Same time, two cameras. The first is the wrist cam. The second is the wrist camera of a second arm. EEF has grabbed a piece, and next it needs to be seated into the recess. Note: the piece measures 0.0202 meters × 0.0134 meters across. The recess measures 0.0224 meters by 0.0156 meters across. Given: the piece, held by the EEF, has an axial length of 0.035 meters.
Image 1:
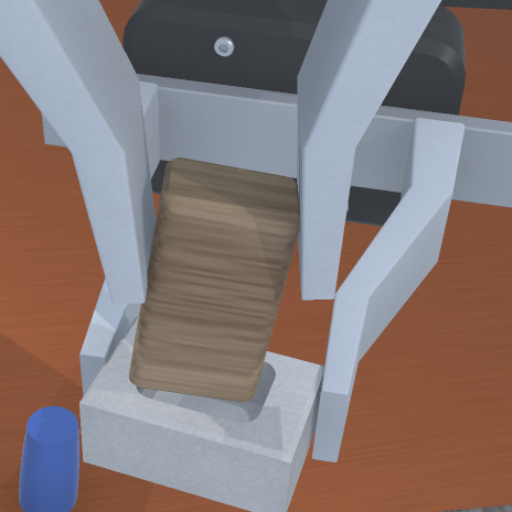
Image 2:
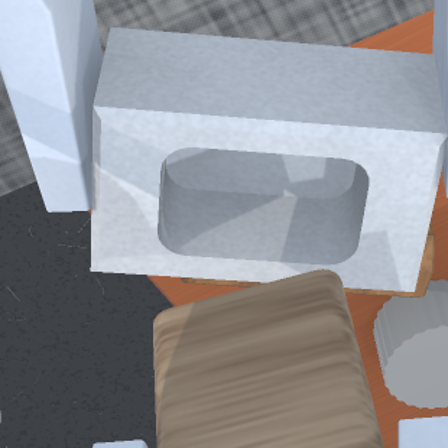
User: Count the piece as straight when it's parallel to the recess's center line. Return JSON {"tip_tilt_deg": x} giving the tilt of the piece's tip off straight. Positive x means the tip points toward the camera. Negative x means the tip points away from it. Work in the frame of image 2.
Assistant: {"tip_tilt_deg": -7.3}
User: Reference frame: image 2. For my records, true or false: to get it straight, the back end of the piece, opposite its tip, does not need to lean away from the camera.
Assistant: False
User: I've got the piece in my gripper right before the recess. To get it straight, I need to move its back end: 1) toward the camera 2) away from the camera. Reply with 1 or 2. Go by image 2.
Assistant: 2
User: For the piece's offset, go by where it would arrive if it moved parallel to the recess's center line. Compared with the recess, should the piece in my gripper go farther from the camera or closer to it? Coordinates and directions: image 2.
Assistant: It should go closer to the camera.
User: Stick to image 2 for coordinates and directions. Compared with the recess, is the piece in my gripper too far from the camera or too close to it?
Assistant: It's too far from the camera.
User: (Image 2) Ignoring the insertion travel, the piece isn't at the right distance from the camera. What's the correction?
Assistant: Bring it closer to the camera.
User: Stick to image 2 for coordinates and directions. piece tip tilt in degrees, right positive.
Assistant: -6.6
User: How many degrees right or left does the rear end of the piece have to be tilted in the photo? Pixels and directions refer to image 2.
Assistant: 6.6° left.
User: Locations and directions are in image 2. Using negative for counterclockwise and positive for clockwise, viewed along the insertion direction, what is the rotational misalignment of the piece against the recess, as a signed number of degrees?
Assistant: -17.7°
